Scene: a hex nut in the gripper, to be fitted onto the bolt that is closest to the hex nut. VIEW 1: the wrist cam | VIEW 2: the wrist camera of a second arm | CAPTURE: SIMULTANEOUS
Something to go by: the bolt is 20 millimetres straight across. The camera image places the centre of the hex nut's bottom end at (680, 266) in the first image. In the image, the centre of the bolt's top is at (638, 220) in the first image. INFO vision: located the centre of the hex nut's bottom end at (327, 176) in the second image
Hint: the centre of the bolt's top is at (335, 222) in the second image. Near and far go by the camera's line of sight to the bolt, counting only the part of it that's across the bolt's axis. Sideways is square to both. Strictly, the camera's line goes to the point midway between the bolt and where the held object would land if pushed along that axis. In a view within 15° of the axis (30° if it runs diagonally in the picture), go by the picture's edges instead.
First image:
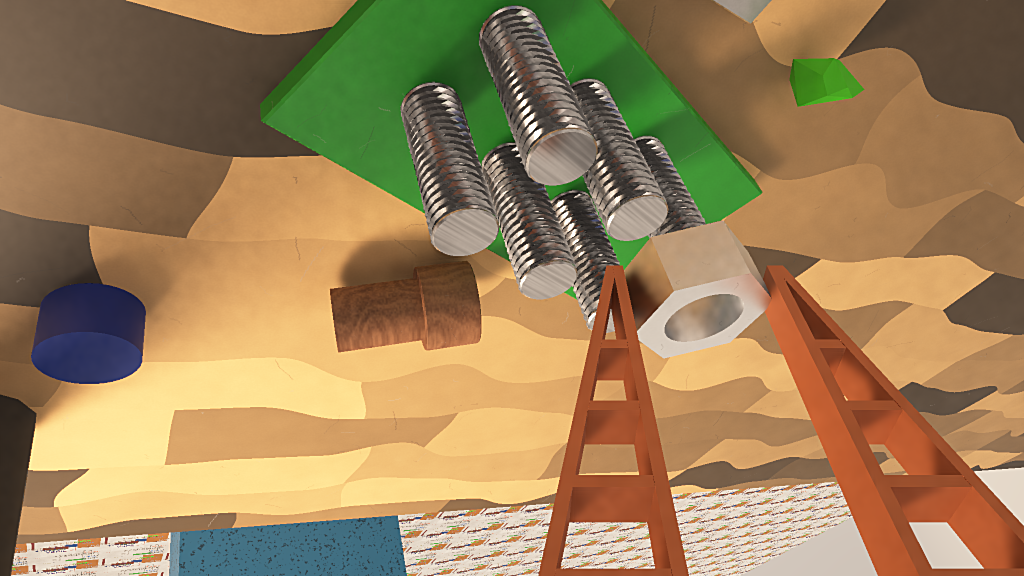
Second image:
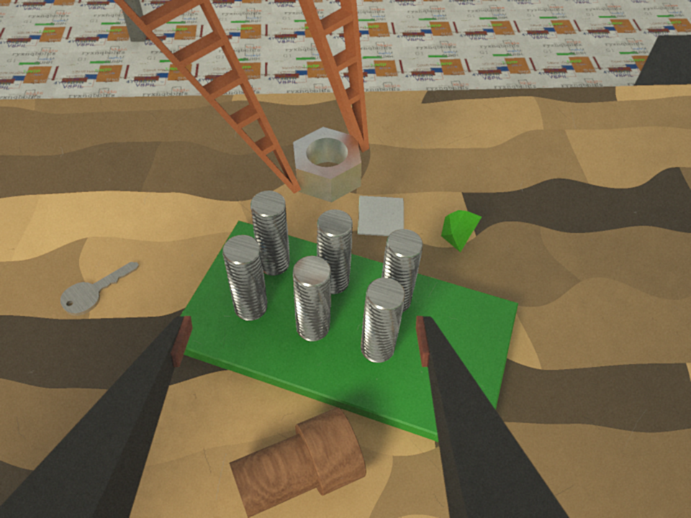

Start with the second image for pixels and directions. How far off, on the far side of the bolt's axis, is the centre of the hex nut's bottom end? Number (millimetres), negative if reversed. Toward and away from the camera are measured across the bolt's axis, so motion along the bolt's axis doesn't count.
9
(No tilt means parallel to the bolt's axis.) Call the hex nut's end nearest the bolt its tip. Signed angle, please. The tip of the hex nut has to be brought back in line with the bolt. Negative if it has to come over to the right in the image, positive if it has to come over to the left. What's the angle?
2°
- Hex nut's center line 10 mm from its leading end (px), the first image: (694, 296)
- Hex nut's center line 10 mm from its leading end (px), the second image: (327, 162)
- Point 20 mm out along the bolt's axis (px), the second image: (335, 196)
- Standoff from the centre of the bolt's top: 26 mm
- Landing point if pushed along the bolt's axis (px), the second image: (327, 209)
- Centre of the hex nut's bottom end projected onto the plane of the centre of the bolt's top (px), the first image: (646, 197)
